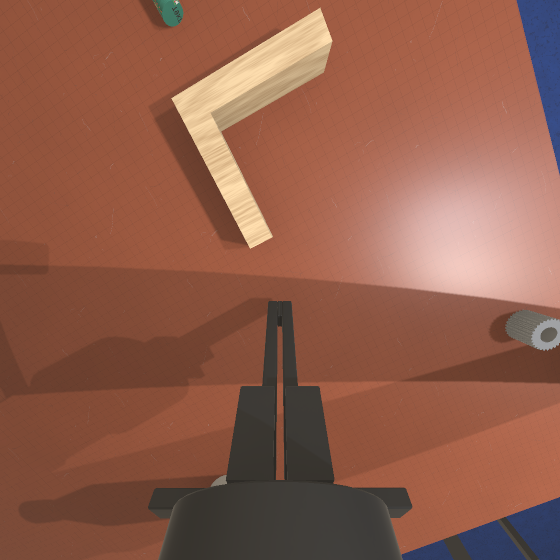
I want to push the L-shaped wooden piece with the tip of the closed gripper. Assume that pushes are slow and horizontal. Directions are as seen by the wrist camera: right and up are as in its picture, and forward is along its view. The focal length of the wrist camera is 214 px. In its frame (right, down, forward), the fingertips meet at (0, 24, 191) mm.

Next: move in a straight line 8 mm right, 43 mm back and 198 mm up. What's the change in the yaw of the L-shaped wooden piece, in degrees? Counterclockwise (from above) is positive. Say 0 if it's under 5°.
50
